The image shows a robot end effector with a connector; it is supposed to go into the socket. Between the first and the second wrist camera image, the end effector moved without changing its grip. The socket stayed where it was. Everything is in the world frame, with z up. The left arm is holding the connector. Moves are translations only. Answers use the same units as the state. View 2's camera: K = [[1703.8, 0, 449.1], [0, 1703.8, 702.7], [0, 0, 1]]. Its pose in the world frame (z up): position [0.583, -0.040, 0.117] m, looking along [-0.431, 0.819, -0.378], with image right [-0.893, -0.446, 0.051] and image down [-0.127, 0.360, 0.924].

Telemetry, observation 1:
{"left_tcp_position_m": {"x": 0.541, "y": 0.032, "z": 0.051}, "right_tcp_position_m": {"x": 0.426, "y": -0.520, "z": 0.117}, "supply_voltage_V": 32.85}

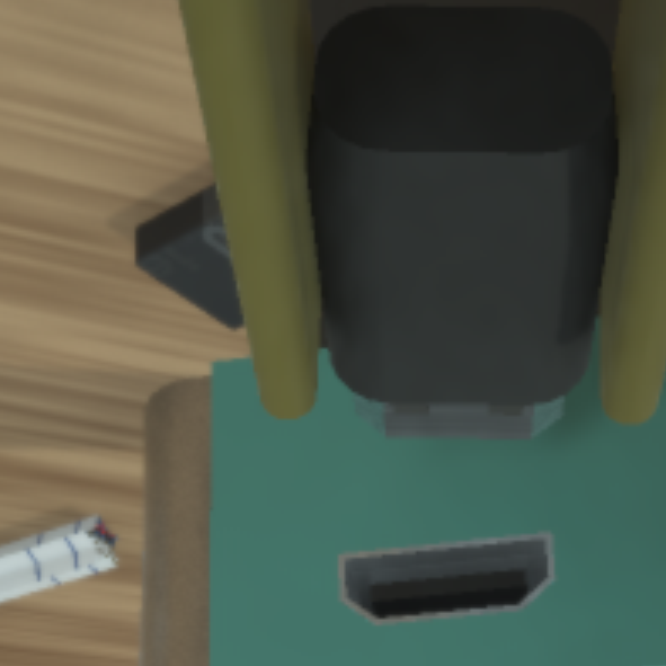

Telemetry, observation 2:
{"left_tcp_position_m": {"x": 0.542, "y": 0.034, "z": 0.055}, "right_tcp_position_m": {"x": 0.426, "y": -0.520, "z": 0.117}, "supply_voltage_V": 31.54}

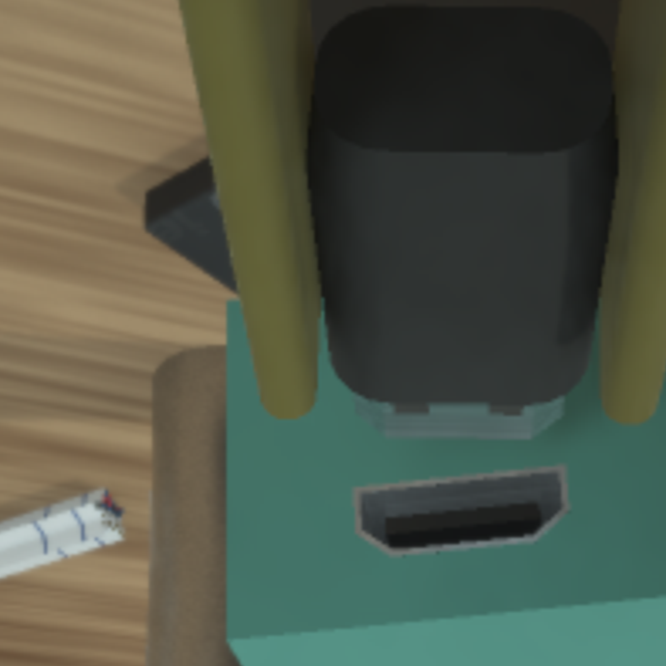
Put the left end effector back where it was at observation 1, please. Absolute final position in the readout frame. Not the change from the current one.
{"x": 0.541, "y": 0.032, "z": 0.051}
